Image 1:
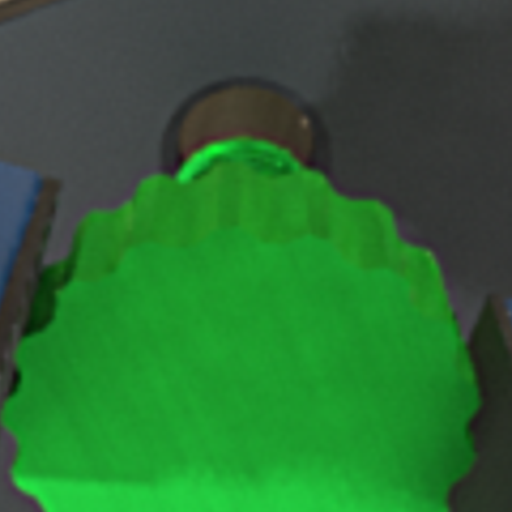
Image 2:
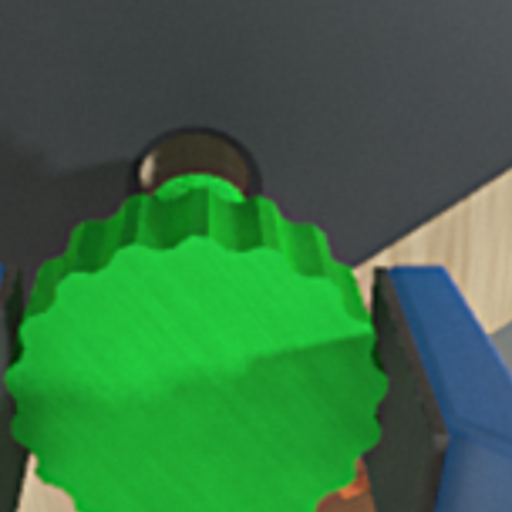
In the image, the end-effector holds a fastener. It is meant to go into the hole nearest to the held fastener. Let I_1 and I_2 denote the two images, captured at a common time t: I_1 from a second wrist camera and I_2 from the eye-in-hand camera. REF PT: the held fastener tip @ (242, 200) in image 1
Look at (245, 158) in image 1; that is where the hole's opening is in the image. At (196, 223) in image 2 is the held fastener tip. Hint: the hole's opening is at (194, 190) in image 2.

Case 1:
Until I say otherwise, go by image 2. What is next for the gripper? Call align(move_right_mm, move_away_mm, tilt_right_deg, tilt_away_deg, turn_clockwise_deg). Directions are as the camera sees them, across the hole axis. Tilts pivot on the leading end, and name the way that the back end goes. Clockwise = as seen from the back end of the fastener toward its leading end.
align(-0.4, 0.0, 0, 0, 0)
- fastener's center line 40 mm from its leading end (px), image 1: (241, 411)
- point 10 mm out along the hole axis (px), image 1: (245, 193)
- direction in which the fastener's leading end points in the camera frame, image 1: [-0.02, -0.44, 0.90]
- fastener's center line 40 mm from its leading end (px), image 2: (196, 386)
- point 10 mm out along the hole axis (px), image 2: (194, 217)
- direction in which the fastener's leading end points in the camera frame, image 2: [-0.02, -0.44, 0.90]
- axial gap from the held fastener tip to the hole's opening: 11.9 mm
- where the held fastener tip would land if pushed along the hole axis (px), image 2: (197, 190)
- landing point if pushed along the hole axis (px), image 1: (242, 157)

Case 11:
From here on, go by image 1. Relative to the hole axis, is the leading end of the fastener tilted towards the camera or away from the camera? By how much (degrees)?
0 degrees
